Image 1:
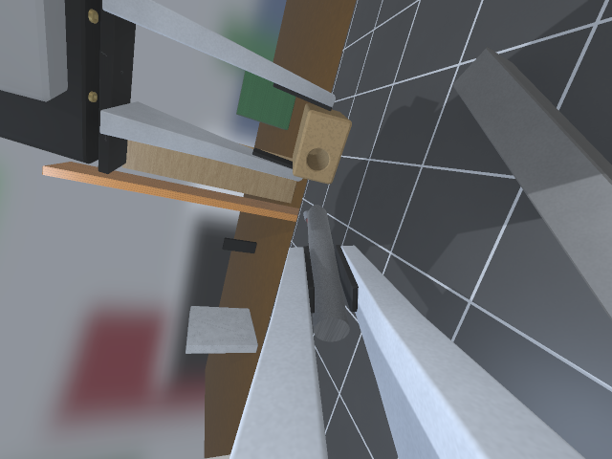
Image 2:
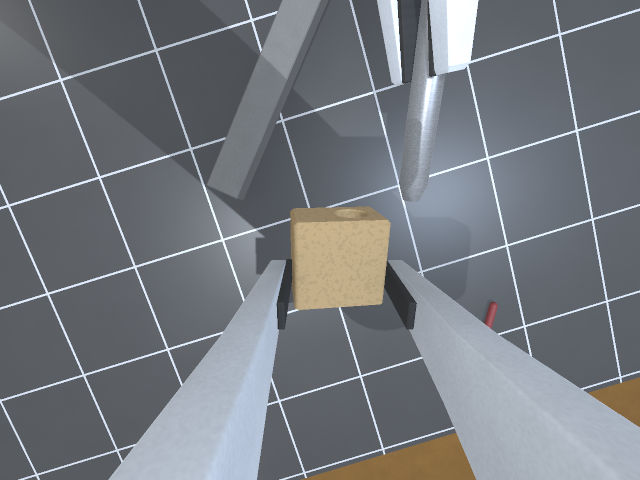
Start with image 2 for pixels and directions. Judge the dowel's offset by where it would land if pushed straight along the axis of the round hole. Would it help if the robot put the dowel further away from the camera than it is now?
No
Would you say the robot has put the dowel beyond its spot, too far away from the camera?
Yes
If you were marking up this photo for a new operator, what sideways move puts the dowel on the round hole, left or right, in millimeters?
Left, 23.4 mm
